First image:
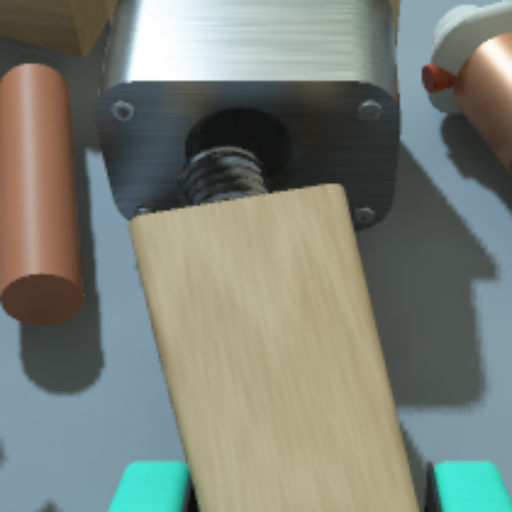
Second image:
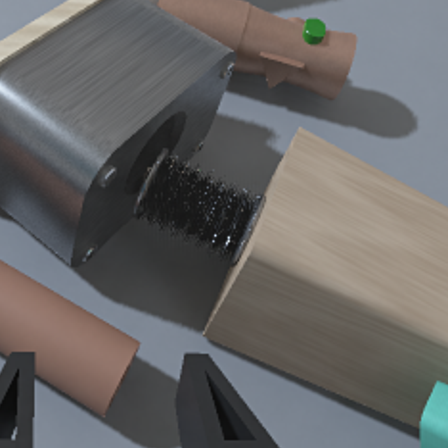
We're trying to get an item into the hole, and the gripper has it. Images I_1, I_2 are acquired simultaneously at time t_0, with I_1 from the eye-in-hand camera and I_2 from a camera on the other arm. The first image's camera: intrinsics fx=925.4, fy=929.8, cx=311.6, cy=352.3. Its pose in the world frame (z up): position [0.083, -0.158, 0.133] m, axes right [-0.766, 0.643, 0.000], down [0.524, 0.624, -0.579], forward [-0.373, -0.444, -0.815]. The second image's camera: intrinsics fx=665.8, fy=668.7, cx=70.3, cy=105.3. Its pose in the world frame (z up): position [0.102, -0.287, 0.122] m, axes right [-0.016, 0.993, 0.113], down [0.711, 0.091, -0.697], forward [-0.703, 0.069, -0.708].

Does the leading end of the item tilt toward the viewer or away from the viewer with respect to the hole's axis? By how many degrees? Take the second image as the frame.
Toward, 9°
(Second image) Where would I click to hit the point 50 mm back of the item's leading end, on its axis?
(393, 300)
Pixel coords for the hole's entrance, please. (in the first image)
(243, 153)
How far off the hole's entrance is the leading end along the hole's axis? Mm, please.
1.8 mm
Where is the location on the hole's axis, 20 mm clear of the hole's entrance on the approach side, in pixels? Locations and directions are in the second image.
(239, 211)
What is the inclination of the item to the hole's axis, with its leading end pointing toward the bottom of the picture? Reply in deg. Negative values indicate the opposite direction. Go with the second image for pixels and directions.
10
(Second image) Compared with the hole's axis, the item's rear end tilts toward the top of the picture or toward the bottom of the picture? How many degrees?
Up, 10°
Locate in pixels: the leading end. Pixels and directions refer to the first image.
(220, 177)
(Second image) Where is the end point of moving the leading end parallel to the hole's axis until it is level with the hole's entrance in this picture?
(140, 176)
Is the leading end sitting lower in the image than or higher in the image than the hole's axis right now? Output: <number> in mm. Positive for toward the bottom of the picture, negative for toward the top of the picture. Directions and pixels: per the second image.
5.7
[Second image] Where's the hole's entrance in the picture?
(156, 153)
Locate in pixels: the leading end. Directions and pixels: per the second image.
(147, 182)
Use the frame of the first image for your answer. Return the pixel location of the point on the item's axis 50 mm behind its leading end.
(278, 413)
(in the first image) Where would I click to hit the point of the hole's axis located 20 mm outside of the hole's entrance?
(238, 239)
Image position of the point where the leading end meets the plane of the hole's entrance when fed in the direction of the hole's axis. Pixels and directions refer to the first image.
(221, 170)
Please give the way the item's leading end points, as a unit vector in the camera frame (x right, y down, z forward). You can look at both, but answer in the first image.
[-0.23, -0.80, 0.56]
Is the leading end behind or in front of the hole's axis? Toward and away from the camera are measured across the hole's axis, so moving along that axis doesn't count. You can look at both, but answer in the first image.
Behind
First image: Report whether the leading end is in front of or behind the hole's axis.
Behind
